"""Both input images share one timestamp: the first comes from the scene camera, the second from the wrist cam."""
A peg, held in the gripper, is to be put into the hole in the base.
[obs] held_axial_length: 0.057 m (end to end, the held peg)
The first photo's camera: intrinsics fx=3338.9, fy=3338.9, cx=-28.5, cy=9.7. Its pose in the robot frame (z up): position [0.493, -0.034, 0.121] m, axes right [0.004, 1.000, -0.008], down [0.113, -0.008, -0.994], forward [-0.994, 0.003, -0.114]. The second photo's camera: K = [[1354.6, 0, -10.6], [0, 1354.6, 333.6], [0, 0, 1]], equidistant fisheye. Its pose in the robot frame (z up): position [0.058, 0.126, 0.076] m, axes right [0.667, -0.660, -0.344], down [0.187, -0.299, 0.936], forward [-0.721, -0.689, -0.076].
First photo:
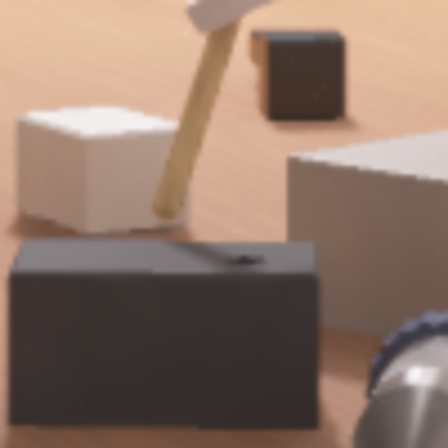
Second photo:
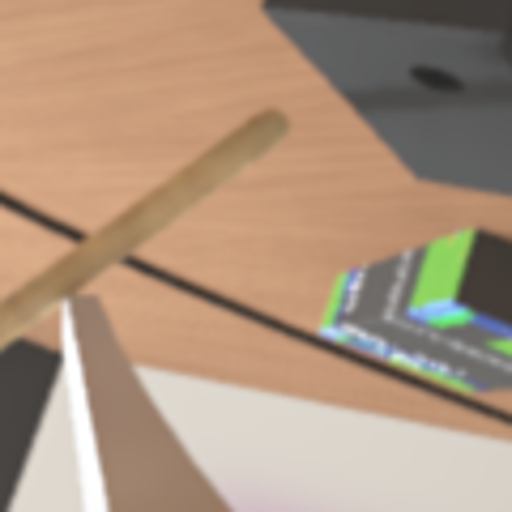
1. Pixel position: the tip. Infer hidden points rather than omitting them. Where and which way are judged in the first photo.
[162, 219]

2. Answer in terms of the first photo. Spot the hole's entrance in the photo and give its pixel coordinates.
[245, 260]

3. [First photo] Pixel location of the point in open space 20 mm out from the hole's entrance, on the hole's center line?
[245, 131]

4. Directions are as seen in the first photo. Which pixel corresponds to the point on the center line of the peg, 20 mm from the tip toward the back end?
[198, 110]

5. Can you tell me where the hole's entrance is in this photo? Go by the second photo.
[437, 79]

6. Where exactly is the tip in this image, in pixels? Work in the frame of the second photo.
[285, 116]

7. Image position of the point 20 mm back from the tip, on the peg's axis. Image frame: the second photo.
[156, 210]

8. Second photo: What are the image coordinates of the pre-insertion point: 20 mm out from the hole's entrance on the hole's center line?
[383, 254]

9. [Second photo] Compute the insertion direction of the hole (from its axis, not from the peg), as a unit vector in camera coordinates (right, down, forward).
[0.34, -0.94, 0.08]

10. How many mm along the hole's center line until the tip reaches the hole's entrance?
2 mm

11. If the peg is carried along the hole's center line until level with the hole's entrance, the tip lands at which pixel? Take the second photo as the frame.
[289, 103]

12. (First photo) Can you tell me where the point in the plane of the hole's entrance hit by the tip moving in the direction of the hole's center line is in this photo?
[162, 230]

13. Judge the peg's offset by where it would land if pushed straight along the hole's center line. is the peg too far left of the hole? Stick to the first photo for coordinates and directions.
yes

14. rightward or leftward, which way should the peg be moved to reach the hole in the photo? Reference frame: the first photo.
rightward

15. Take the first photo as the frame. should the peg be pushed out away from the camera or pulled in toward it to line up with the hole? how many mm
pulled in toward the camera, 26 mm

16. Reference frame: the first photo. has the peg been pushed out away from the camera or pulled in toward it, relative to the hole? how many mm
pushed out away from the camera, 26 mm

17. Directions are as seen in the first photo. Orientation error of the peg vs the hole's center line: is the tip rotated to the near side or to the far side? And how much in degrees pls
30° to the near side
